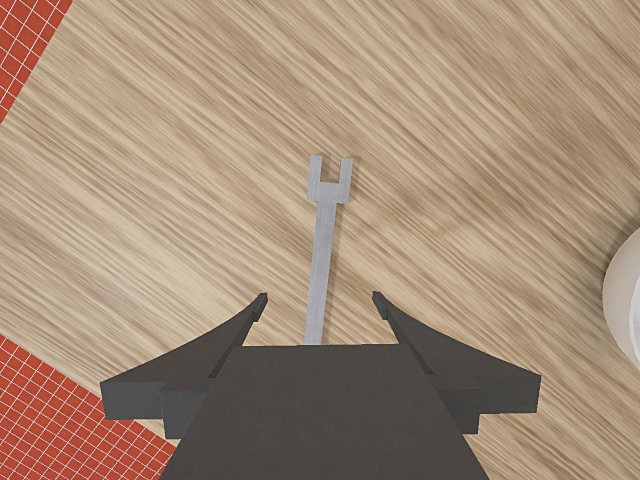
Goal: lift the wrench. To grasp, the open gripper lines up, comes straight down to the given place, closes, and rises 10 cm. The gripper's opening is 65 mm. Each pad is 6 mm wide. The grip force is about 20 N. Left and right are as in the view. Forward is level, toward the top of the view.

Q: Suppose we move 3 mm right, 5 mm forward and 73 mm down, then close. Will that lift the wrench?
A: Yes
